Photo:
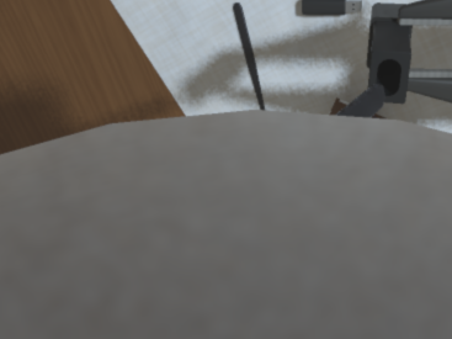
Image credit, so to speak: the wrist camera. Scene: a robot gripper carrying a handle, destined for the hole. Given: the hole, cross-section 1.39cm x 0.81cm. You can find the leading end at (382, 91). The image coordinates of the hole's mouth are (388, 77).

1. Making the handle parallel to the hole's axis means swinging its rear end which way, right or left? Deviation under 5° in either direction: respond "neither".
right
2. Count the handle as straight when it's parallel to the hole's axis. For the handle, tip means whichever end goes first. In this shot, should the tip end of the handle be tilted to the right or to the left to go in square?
It should be tilted to the left.
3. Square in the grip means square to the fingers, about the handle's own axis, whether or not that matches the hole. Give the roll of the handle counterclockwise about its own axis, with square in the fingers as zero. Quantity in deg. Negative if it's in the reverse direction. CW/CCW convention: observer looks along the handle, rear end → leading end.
18.0
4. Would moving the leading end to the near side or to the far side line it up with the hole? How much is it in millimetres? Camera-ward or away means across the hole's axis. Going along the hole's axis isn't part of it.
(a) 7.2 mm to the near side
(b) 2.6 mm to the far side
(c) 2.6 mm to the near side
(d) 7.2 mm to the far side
b
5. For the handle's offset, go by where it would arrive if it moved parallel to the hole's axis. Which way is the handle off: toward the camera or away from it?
Toward the camera, 2.6 mm.
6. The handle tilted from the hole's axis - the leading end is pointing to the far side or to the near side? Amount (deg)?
2.6° to the far side
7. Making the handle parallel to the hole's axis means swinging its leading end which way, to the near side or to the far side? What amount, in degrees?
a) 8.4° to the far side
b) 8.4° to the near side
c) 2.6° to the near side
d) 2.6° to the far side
c
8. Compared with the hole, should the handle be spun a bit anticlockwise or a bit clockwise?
clockwise
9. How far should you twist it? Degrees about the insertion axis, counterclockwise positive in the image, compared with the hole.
-18.5
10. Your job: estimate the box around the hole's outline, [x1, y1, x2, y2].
[375, 59, 401, 96]
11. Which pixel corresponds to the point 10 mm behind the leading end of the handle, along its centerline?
(369, 102)
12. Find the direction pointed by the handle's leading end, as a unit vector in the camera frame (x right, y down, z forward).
[0.56, -0.39, 0.73]
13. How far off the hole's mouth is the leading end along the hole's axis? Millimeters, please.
18.2 mm
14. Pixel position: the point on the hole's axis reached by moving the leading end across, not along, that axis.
(388, 99)
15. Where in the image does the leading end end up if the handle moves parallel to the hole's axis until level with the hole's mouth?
(382, 71)
